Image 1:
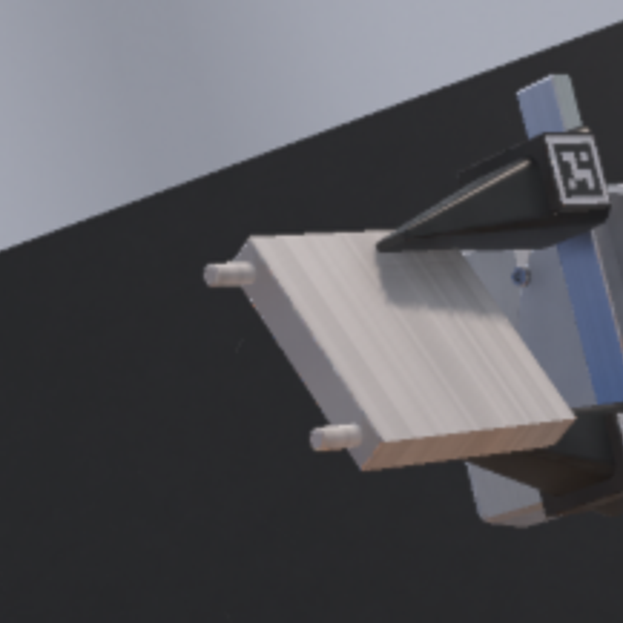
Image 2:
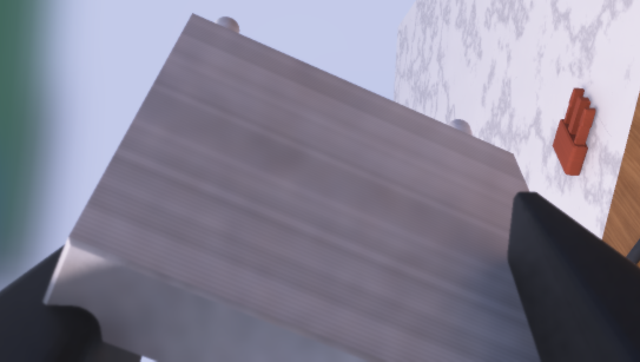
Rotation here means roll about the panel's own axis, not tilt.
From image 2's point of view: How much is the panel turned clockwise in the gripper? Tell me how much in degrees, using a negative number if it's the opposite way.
25
